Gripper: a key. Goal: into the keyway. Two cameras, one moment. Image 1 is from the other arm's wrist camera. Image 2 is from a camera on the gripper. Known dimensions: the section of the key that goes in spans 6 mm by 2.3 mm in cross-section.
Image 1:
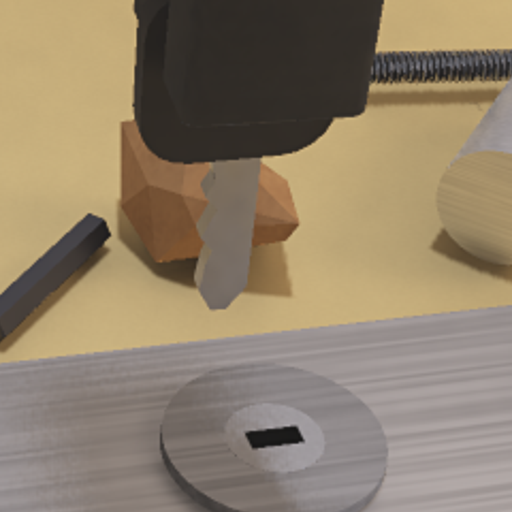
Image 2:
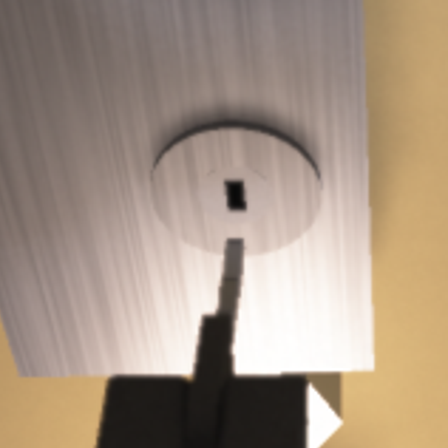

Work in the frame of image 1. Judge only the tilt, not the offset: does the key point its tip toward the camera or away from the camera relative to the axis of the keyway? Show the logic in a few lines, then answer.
Tip at (215, 302)
20 mm back along its center line: (230, 157)
If it were straight, that would be at (236, 154)
The difference has a component of 4.3 px toward the camera
At about 5.31 px/mm, that's 4.3 / 5.31 = 0.8 mm
Its rear end leans asin(0.8 / 20) = 2° that way, so its tip points away from the camera
=> Away
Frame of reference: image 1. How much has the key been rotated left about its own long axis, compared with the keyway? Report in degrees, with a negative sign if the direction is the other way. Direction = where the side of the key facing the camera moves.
+3
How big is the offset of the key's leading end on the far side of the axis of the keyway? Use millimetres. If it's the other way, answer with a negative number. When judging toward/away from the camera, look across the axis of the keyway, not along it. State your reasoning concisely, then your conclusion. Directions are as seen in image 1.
Image 1: tip at (215, 302), keyway at (274, 437)
Image 2: tip at (236, 243), keyway at (235, 195)
Let g be the gap along the axis, d the offset away from image 1's camera, and s the offset to the right in image 1
s ≈ -9.2 mm
In image 1 it looks 13.6 mm out along the axis: 0.74 g + 0.67 d + 0.02 s = 13.6
In image 2 it looks 0.7 mm across the axis (right is positive): 0.97 d - 0.26 s = 0.7
Solving: g = 20.2 mm, d = -1.7 mm
=> -1.7
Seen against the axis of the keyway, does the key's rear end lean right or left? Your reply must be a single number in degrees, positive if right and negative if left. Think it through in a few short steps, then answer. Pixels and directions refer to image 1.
Tip at (215, 302)
20 mm back along its center line: (230, 157)
If it were straight, that would be at (236, 154)
The difference has a component of 5.4 px left
At about 9.57 px/mm, that's 5.4 / 9.57 = 0.6 mm
Its rear end leans asin(0.6 / 20) = 2° that way, so its tip points right
=> -2
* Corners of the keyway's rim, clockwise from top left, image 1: (244, 432), (297, 425), (305, 442), (251, 449)
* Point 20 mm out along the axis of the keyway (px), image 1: (298, 307)
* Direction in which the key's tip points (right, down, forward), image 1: [-0.03, 0.75, 0.67]
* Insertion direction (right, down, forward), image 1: [-0.07, 0.77, 0.64]
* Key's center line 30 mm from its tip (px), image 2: (214, 407)
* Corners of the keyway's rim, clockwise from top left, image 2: (224, 179), (243, 179), (247, 211), (228, 211)
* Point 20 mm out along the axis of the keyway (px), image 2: (227, 287)
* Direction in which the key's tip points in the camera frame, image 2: [0.06, -0.62, 0.78]
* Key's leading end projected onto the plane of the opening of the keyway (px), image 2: (244, 151)
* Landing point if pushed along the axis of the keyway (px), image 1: (196, 434)
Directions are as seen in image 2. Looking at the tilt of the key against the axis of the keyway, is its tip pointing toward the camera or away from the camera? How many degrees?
Away, 2°
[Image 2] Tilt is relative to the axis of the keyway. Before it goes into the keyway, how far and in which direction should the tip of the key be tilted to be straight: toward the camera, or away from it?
2° toward the camera
